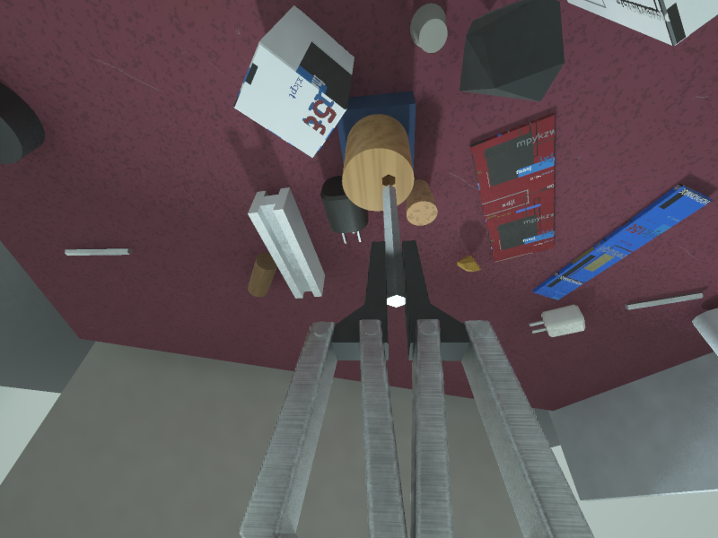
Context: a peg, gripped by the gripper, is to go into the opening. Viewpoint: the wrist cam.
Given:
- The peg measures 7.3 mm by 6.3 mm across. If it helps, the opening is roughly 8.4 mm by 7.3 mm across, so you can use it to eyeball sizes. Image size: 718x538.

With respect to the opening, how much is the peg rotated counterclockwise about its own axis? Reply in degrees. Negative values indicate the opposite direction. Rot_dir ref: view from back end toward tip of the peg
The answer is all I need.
-1.9

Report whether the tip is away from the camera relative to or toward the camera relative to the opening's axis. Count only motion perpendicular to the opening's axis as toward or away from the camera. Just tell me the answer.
Toward

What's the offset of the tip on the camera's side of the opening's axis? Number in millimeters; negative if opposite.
6.8
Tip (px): (389, 191)
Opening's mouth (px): (388, 180)
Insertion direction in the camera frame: [0.03, -0.75, 0.66]
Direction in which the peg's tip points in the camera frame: [0.03, -0.75, 0.66]
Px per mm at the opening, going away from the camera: 1.6
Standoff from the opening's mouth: 19.5 mm
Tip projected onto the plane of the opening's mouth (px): (387, 170)
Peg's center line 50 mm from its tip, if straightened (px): (393, 266)
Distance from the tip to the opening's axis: 6.8 mm
